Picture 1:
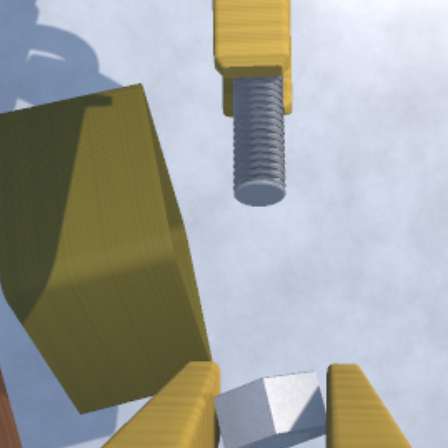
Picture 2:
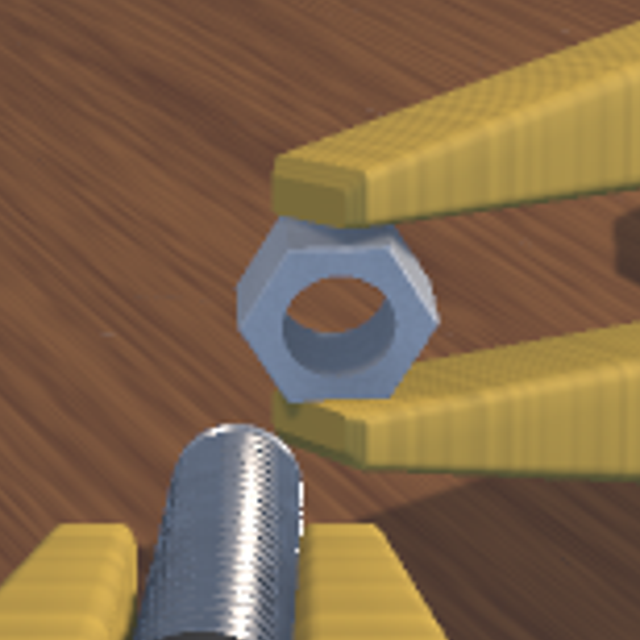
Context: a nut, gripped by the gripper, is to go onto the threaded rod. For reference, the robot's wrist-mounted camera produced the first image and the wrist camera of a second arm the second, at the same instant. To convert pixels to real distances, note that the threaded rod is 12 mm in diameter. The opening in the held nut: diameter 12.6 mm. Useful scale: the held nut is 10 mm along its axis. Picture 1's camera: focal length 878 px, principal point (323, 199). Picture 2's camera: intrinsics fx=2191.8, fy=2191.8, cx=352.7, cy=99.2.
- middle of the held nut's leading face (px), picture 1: (265, 389)
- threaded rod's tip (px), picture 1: (259, 195)
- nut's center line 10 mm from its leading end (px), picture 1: (278, 441)
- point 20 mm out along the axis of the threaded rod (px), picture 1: (260, 278)
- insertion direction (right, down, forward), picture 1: [-0.04, -0.89, 0.46]
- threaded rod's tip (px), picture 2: (237, 484)
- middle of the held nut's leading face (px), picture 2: (339, 327)
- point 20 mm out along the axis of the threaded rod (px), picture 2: (248, 413)
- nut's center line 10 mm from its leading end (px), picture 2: (333, 285)
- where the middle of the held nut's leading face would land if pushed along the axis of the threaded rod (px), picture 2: (336, 471)
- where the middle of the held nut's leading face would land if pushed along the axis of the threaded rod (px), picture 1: (262, 176)

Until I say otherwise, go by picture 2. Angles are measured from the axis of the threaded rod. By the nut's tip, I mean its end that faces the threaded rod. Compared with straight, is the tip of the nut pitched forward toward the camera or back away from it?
The tip is pitched back away from the camera.

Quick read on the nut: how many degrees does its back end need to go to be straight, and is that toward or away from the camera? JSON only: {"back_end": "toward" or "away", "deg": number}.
{"back_end": "away", "deg": 12}

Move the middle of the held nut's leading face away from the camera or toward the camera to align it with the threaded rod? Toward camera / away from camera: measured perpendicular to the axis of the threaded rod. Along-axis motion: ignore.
away

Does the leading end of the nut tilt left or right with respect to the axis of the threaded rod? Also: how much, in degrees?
5° right

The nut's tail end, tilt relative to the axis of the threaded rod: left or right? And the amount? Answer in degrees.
5° left

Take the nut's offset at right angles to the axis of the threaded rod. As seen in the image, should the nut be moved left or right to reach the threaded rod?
Left

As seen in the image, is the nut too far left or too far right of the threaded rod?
Too far right

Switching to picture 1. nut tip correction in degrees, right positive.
13

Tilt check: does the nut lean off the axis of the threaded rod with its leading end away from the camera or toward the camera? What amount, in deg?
4° toward

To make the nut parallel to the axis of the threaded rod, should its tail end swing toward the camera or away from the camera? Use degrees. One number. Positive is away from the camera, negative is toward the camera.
-4
